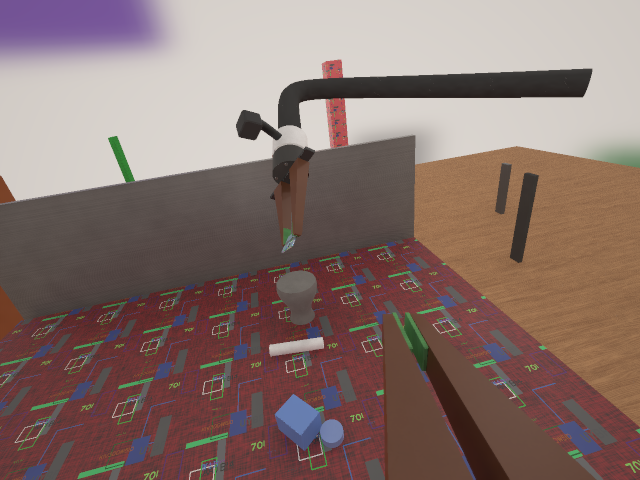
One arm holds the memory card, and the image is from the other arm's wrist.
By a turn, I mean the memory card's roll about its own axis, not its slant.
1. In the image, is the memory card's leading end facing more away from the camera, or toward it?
toward

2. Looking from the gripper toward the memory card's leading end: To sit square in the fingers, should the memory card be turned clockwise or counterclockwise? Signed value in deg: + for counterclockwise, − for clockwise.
-8
